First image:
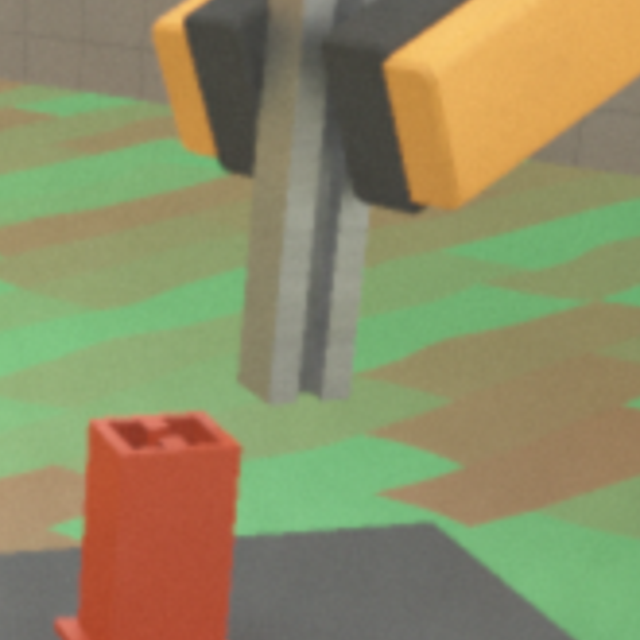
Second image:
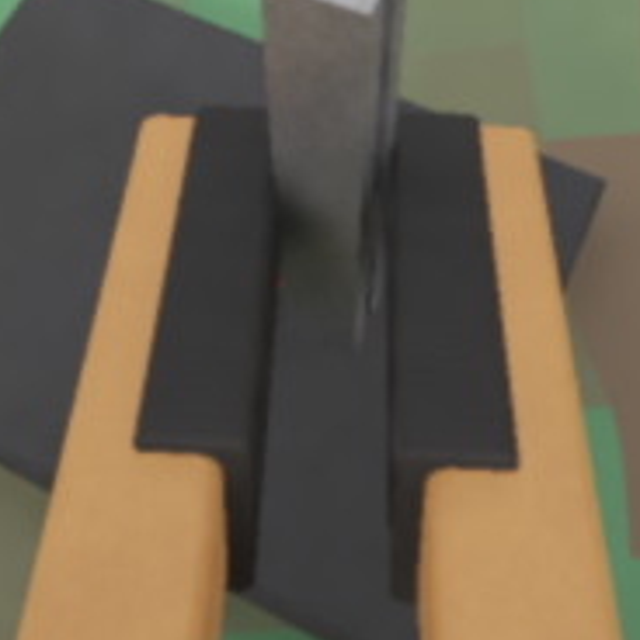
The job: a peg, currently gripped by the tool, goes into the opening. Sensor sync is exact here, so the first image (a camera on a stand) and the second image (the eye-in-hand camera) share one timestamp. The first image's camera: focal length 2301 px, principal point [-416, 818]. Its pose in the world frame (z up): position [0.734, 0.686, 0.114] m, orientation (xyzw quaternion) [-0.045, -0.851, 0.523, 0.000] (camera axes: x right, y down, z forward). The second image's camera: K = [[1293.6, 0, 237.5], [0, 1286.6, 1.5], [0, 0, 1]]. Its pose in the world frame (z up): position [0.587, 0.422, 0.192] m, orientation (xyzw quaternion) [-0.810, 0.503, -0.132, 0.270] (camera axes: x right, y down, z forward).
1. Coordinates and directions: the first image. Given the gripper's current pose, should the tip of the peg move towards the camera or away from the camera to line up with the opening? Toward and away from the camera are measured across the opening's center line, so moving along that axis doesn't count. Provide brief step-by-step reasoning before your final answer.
The first image: bottom at [292, 390], opening at [163, 432]
The second image: bottom at [333, 311], opening at [319, 168]
Let g be the gap along the axis, d the offset away from the first image's camera, and s the offset to the right in the first image
s ≈ 12.9 mm
In the first image it looks 4.9 mm out along the axis: 0.95 g + 0.3 d - 0.01 s = 4.9
In the second image it looks -17.6 mm out along the axis: 0.46 g - 0.63 d - 0.62 s = -17.6
Solving: g = 0.4 mm, d = 15.5 mm
So: Towards

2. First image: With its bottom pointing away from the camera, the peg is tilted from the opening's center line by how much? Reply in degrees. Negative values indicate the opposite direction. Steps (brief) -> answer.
If it were straight, the peg would be seen about 73° from end-on
It's seen about 73° from end-on
Its top leans 73 - 73 = 0°
So: 0

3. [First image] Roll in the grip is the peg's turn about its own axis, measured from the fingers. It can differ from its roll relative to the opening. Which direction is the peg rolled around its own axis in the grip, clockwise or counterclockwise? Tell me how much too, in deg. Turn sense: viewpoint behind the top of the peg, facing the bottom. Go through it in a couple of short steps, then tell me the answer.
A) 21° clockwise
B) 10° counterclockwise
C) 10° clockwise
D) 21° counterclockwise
Across its bottom, its midline runs from [252, 393] to [332, 386]
Square in the fingers, that would run from [260, 397] to [323, 383]
So it's rolled about 21° clockwise
So: A
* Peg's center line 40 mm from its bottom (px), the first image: [328, 5]
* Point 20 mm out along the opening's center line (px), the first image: [176, 241]
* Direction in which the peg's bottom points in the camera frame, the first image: [0.05, 0.89, 0.45]
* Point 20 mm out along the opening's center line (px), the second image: [318, 92]
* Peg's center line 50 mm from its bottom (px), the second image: [335, 109]
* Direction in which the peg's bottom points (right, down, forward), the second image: [0.06, 0.57, 0.82]
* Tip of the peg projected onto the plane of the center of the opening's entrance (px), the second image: [333, 313]
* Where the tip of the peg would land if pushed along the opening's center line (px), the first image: [292, 393]

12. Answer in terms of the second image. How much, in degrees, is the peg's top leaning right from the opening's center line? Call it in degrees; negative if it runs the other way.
0

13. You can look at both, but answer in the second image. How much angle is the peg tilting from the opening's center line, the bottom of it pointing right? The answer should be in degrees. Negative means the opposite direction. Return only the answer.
0
